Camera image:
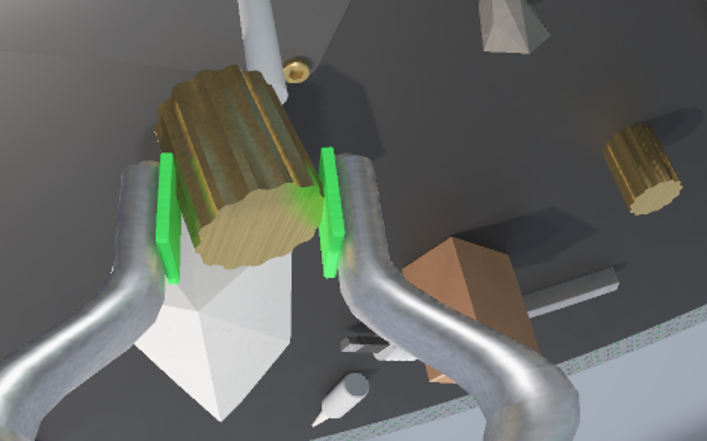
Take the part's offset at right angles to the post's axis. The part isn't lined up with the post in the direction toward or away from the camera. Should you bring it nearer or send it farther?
Farther

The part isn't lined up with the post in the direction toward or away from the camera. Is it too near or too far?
Too near

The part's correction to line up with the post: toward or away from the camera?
Away

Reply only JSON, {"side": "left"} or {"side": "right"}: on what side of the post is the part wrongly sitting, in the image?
{"side": "left"}

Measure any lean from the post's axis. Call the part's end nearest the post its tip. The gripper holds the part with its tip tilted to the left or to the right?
The tip is tilted to the left.

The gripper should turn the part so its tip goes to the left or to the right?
So the tip goes to the right.
